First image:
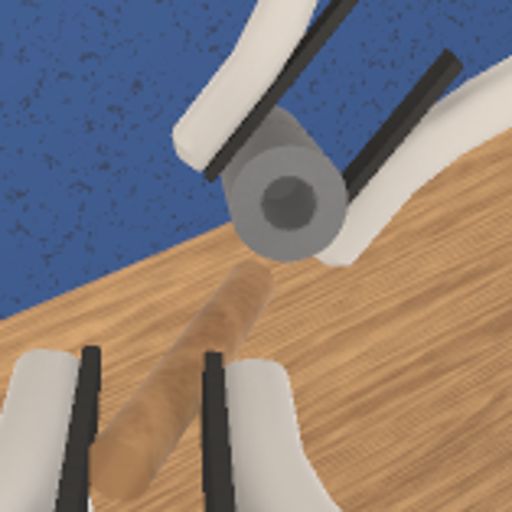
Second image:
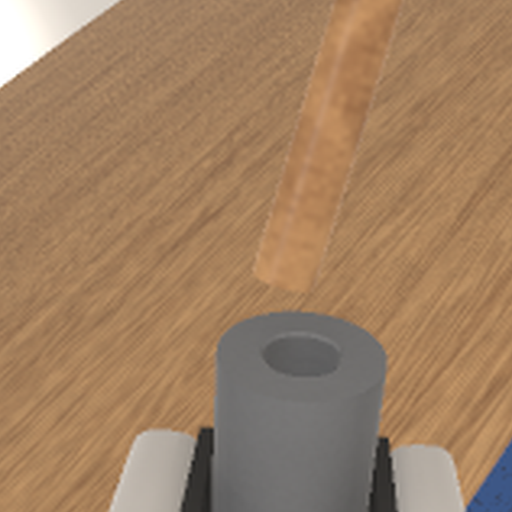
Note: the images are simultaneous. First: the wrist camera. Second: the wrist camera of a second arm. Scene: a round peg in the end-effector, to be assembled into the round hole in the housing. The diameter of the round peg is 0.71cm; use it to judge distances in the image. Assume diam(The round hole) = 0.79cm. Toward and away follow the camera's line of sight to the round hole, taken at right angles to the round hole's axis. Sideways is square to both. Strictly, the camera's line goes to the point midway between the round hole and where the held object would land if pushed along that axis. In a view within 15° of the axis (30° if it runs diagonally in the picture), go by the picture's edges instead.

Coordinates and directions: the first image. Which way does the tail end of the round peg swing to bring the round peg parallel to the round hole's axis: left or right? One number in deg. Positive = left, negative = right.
-18
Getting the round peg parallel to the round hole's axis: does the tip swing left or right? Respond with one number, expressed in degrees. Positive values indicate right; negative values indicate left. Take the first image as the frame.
-18
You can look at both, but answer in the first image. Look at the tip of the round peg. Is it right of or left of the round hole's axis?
left
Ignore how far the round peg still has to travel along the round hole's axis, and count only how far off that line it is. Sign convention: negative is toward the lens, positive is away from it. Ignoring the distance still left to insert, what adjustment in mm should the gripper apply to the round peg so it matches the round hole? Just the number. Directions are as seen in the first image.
-9
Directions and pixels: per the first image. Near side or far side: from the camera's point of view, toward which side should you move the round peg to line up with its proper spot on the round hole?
Near side
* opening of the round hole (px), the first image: (289, 204)
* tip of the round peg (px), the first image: (251, 284)
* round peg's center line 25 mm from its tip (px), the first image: (202, 353)
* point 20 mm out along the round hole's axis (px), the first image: (306, 239)
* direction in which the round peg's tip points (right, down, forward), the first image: [0.30, -0.23, 0.93]
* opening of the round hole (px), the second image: (302, 353)
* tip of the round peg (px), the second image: (283, 280)
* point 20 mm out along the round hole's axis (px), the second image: (317, 169)
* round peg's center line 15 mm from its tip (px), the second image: (322, 150)
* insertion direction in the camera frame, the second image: [-0.08, 0.90, 0.43]
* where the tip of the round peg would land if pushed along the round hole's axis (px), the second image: (282, 293)
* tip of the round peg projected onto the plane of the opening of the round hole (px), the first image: (250, 281)
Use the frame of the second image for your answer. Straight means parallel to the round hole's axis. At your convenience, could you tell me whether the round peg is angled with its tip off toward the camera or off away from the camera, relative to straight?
Toward
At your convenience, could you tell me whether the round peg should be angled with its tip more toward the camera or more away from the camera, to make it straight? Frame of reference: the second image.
Away
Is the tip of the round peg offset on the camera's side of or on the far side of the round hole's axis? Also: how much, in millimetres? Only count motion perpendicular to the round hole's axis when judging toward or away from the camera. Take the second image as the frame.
12 mm to the far side
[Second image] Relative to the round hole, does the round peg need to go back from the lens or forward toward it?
Forward toward the lens, 12 mm.
